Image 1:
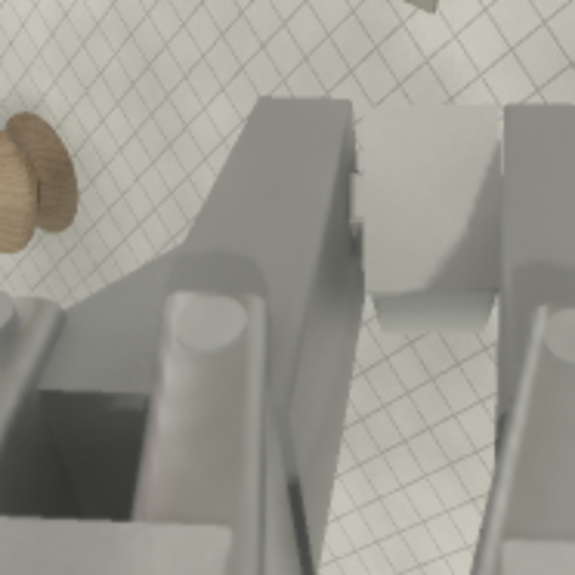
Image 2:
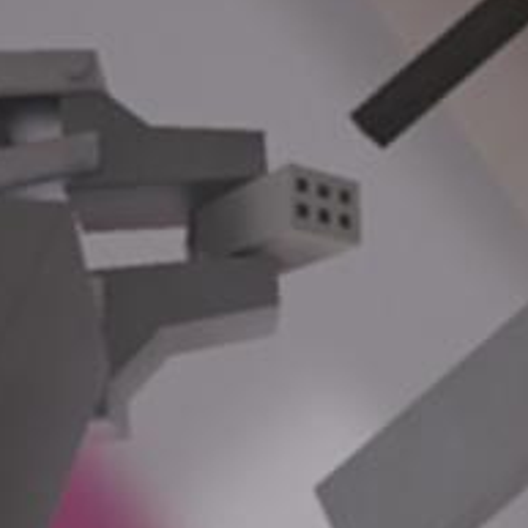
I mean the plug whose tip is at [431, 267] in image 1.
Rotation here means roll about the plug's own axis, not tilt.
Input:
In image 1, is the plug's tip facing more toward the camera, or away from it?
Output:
Away
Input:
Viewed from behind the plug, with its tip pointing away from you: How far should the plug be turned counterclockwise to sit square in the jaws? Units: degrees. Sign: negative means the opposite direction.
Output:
-4
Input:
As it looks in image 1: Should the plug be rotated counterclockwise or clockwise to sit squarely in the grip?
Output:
Clockwise
